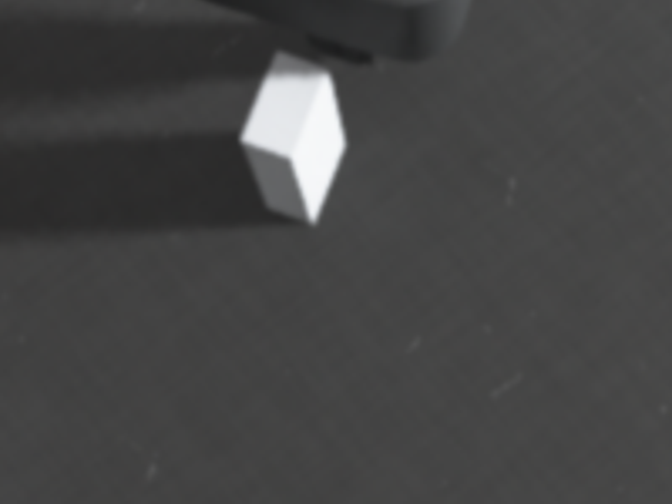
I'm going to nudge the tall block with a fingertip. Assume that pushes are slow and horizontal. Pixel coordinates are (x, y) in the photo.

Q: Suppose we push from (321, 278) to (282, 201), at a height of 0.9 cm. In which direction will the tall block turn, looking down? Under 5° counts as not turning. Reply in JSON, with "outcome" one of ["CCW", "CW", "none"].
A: {"outcome": "CW"}

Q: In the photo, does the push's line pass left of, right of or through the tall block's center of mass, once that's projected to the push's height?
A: Left of it

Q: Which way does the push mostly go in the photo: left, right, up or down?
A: up
